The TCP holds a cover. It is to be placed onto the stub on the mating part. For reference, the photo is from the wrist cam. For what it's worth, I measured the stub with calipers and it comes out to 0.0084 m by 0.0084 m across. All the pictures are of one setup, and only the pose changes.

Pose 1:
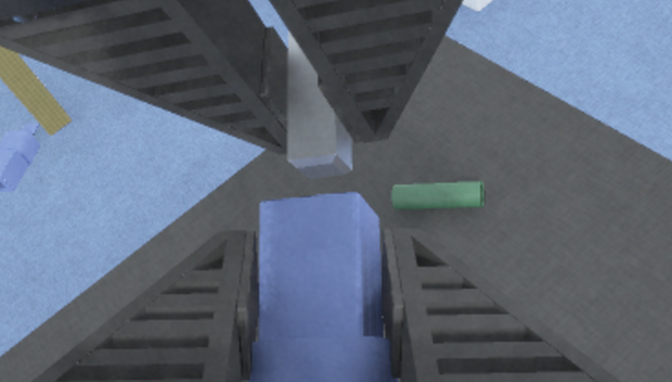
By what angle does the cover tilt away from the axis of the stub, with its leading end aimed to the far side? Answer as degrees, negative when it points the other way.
0
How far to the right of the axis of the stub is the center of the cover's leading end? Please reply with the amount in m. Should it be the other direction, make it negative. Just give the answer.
0.000
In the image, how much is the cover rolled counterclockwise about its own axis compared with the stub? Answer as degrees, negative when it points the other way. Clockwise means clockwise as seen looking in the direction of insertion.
-4
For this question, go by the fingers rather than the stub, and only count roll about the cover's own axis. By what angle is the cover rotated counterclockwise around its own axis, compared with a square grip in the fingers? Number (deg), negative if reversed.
16
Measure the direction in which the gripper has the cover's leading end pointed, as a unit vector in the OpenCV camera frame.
[-0.02, -0.94, 0.35]

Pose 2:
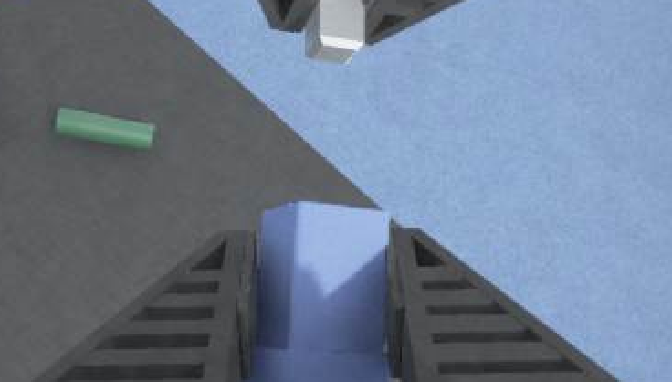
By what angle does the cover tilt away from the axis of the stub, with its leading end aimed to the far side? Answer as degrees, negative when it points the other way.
-7
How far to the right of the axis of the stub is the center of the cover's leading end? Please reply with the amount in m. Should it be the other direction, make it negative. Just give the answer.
-0.002
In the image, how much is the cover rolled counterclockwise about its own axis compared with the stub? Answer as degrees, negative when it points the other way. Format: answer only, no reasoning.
-6
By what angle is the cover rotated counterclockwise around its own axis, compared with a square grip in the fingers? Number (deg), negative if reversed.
-25
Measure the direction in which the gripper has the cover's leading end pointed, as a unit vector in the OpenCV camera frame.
[0.05, -0.98, 0.21]

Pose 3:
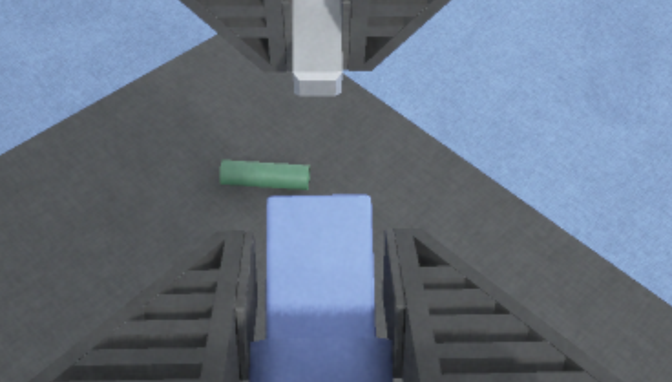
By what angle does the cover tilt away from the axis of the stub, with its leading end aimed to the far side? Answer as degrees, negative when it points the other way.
0
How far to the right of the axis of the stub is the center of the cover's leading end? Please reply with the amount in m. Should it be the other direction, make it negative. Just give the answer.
0.000
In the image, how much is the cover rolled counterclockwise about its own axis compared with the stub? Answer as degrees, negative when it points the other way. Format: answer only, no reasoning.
0
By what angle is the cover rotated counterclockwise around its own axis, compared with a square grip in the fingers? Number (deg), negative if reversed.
0
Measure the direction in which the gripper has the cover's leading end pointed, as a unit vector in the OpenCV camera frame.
[-0.02, -0.94, 0.35]

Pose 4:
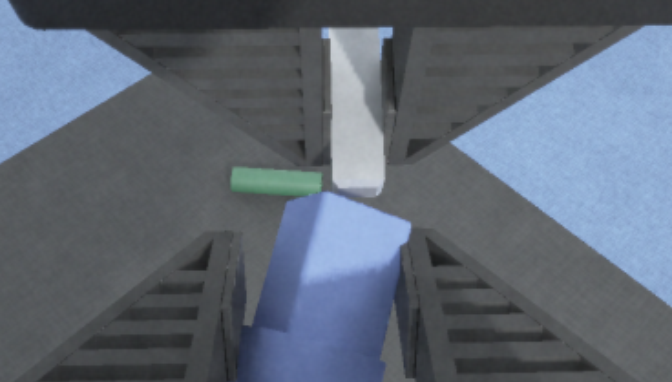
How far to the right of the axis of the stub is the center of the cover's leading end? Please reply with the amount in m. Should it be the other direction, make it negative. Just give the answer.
-0.002
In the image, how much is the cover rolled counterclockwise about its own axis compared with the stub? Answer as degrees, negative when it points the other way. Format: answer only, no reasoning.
-26
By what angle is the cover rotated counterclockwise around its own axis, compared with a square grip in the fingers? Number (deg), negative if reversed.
-26
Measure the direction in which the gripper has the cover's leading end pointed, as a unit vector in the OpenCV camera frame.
[0.25, -0.93, 0.28]

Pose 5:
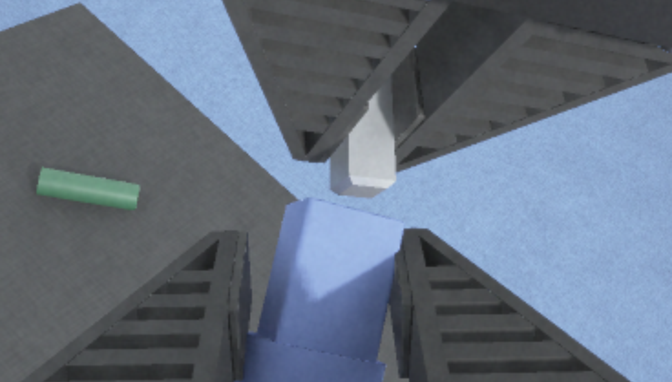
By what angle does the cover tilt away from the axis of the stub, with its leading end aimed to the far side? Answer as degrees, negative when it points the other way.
-8
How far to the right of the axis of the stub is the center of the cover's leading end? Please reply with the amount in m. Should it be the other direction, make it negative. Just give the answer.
-0.003
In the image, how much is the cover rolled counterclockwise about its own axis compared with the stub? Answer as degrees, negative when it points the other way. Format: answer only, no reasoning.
5
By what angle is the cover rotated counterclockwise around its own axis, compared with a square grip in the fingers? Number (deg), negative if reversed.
-15
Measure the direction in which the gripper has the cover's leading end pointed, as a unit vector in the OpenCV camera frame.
[0.21, -0.96, 0.20]

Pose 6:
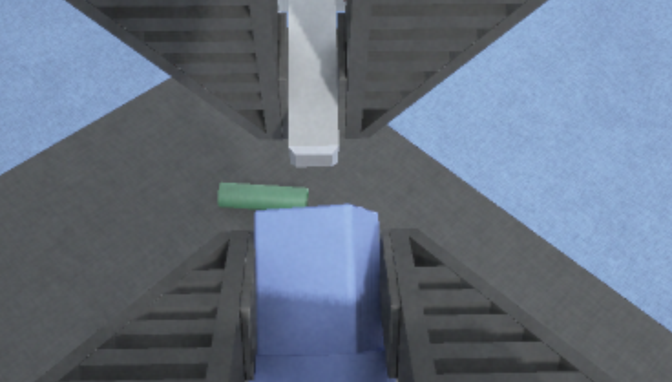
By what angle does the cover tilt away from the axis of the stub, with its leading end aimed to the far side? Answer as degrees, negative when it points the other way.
-10
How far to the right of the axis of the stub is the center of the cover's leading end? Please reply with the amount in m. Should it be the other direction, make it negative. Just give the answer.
0.001
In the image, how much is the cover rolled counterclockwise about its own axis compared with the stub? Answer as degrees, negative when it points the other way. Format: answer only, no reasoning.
20
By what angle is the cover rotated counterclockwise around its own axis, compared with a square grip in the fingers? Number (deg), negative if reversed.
20
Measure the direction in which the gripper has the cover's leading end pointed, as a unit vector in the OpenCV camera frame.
[-0.03, -0.98, 0.17]
